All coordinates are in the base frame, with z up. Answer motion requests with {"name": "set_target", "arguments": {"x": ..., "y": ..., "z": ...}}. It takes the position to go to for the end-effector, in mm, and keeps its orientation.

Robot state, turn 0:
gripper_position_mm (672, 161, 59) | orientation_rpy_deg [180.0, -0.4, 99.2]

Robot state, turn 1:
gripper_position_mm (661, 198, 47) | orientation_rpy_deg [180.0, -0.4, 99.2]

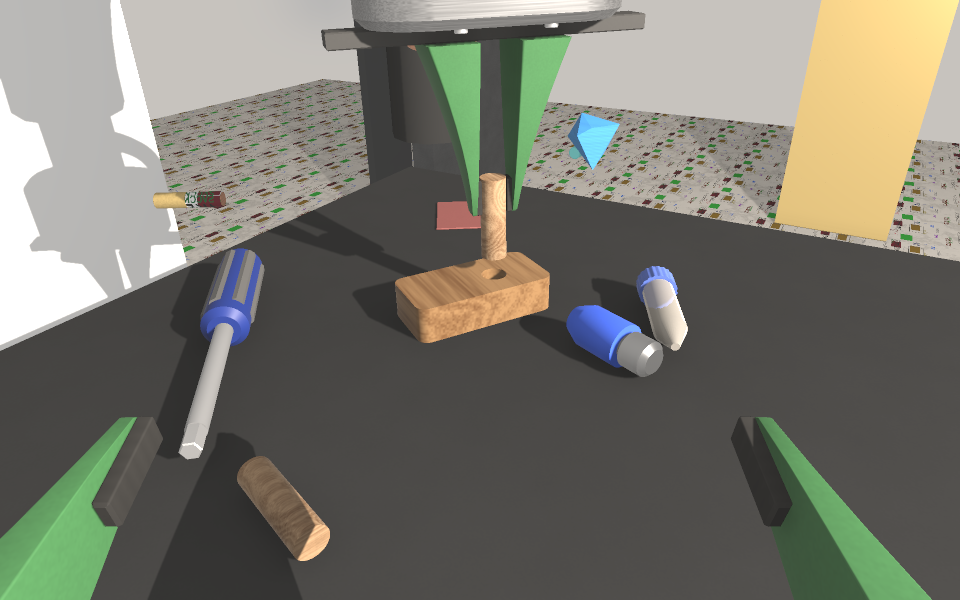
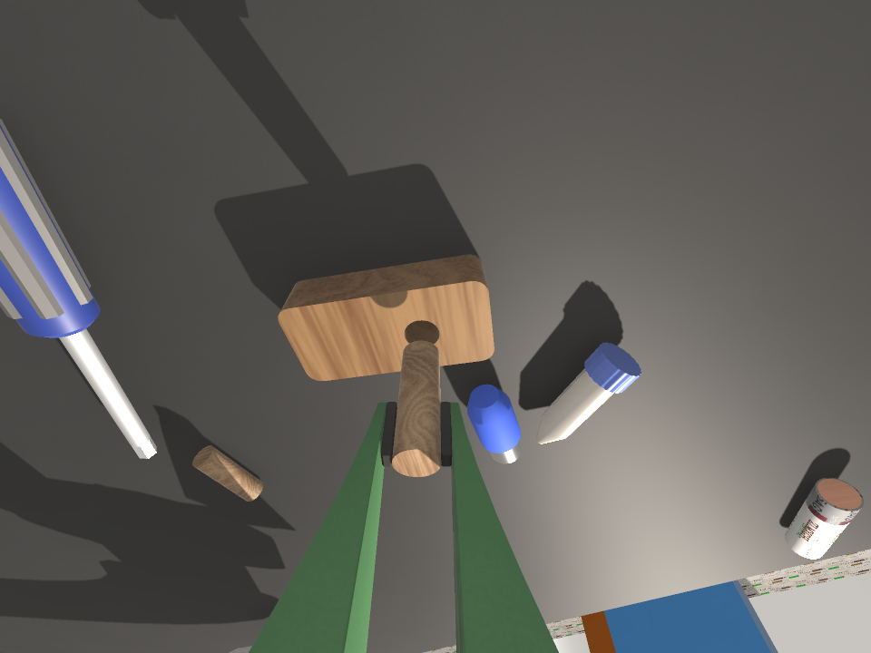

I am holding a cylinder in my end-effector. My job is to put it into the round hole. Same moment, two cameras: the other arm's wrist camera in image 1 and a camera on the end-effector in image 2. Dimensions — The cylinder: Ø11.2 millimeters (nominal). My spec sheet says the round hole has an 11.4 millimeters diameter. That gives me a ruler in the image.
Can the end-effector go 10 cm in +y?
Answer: {"name": "set_target", "arguments": {"x": 661, "y": 298, "z": 47}}

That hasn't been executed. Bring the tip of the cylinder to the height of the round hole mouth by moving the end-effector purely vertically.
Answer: {"name": "set_target", "arguments": {"x": 661, "y": 198, "z": 37}}
